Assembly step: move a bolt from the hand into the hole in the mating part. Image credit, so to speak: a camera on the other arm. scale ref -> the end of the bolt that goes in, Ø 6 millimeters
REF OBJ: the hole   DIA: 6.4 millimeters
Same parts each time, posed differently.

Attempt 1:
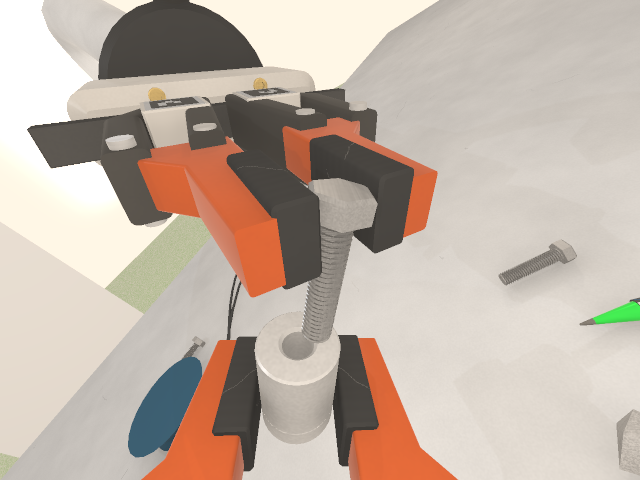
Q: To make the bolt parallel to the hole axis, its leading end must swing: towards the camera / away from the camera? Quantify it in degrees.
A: 2.7° away

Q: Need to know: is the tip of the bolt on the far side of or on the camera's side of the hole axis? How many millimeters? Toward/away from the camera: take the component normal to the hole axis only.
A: 1 mm to the far side

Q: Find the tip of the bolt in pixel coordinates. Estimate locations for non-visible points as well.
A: (316, 331)

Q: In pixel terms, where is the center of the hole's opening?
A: (298, 342)

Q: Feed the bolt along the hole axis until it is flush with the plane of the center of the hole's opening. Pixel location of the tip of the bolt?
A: (315, 340)

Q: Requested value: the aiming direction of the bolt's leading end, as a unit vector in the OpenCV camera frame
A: [-0.13, 0.86, 0.50]

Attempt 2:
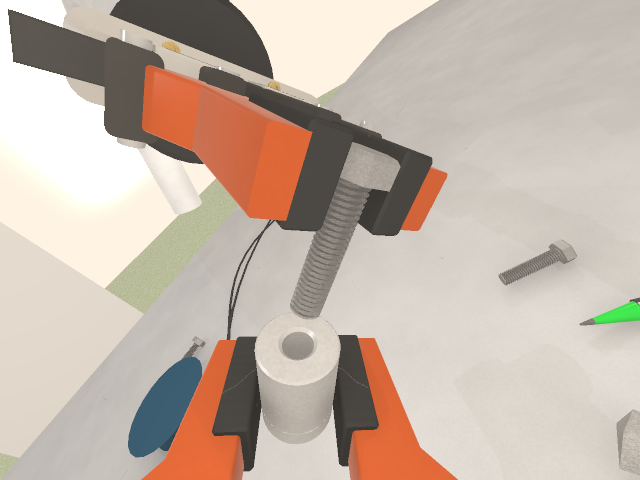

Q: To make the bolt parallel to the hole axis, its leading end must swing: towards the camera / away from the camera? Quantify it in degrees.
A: 7.6° away

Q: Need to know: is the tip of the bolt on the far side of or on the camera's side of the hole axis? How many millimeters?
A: 0 mm

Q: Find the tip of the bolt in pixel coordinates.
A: (305, 308)

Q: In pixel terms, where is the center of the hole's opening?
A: (298, 342)

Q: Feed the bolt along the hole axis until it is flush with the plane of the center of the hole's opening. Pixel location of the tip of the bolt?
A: (304, 340)

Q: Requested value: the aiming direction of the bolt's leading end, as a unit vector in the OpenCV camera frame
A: [-0.31, 0.86, 0.40]

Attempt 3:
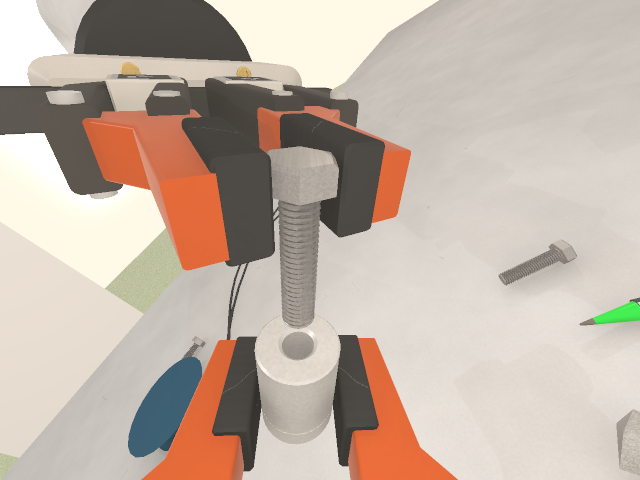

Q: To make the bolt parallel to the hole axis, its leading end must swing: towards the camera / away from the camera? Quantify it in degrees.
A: 0.0°

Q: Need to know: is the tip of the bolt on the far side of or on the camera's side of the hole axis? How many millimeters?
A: 0 mm

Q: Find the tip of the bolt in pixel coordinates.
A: (298, 316)

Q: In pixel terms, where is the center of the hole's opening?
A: (298, 342)

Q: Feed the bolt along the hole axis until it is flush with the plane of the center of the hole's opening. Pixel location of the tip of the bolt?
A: (298, 342)

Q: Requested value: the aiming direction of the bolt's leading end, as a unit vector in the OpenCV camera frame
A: [-0.05, 0.84, 0.55]

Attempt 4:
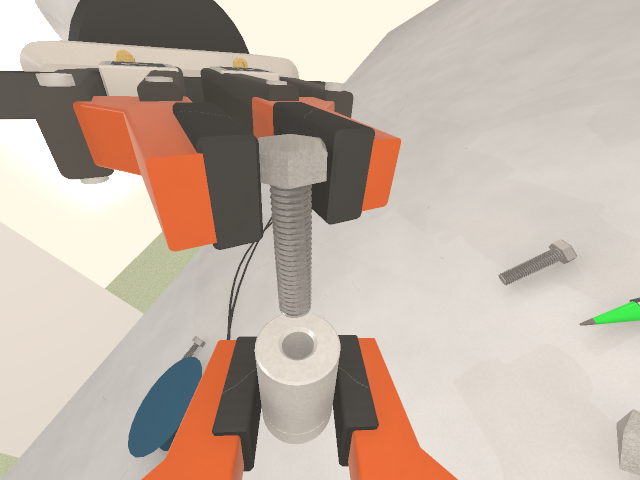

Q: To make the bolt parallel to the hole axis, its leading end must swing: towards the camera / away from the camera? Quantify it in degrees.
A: 0.7° away

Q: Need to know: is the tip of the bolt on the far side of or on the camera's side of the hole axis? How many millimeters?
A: 1 mm to the far side

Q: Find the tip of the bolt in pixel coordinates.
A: (295, 306)

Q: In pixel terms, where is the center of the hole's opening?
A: (298, 342)

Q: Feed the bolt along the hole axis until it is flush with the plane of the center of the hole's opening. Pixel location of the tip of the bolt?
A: (295, 337)

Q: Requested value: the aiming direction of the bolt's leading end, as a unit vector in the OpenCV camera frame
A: [-0.02, 0.84, 0.54]

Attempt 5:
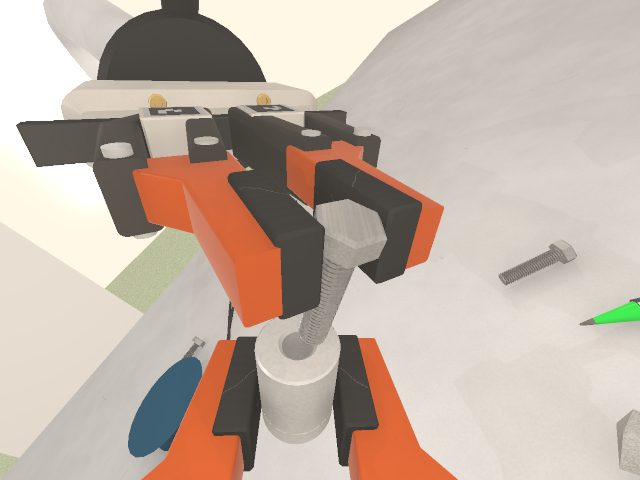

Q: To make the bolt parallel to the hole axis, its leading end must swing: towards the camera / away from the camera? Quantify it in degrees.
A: 8.3° towards

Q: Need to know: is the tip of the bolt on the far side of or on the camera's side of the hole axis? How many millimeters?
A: 2 mm to the far side

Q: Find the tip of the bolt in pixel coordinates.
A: (312, 332)

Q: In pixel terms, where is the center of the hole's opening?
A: (298, 342)

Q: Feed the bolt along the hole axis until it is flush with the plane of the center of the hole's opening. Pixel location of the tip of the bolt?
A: (312, 334)

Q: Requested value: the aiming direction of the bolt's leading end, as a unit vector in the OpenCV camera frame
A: [-0.20, 0.74, 0.65]

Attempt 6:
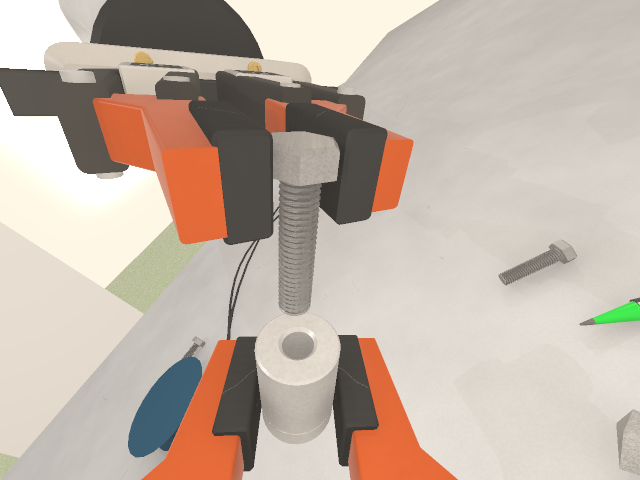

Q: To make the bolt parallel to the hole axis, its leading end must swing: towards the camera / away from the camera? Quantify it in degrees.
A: 0.5° away

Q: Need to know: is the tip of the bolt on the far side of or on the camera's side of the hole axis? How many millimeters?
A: 1 mm to the far side

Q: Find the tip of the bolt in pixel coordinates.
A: (294, 304)

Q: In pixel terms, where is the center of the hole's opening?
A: (298, 342)

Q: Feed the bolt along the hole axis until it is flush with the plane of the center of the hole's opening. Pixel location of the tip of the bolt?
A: (294, 337)

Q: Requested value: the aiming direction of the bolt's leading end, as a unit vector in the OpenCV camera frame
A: [-0.08, 0.84, 0.53]
